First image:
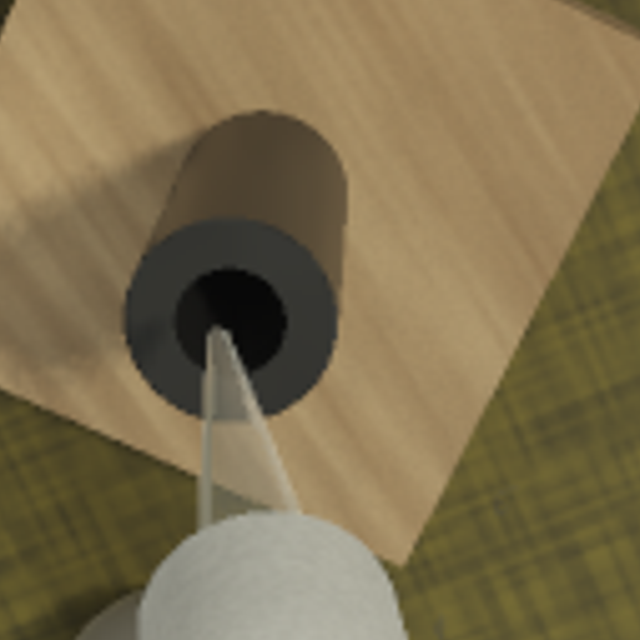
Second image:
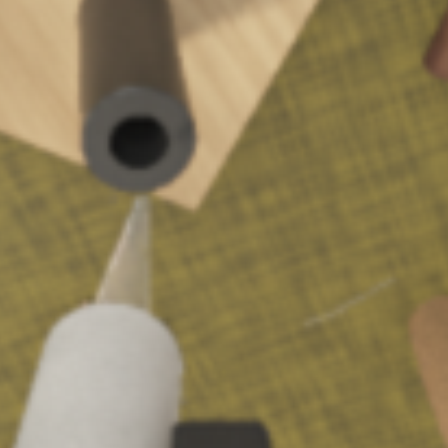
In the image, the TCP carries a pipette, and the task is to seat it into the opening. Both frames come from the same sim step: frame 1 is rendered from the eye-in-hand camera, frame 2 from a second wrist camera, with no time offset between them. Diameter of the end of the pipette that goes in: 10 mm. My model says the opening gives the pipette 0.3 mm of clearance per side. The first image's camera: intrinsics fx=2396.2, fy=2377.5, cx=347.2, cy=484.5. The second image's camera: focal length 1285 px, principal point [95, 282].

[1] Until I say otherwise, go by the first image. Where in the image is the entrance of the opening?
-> [230, 322]
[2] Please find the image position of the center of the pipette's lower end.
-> [218, 338]
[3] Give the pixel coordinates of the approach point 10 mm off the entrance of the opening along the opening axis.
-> [223, 350]
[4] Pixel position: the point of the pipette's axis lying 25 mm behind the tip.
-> [238, 452]
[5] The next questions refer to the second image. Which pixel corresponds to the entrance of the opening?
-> [138, 142]
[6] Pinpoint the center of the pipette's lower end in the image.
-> [143, 200]
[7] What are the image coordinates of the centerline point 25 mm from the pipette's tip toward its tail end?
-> [130, 265]
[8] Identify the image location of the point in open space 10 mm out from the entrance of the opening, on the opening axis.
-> [141, 168]
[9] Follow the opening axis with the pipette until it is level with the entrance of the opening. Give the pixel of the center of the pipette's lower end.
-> [138, 156]
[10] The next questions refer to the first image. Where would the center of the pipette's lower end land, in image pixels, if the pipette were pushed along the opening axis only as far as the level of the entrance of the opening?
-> [230, 295]
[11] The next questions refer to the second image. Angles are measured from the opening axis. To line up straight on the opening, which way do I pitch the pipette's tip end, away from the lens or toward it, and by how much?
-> Toward the lens, 7°
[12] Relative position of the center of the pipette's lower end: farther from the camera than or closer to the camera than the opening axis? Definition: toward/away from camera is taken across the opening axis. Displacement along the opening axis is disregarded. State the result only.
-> Farther
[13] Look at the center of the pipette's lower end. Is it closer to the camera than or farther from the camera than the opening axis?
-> Farther
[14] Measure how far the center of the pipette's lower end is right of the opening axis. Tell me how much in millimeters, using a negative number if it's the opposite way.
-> -0.3
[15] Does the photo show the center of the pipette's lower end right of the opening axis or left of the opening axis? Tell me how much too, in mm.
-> 0.3 mm left
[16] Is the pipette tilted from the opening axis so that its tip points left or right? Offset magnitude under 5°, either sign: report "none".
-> Right
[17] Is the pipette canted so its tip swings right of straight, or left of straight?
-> Right
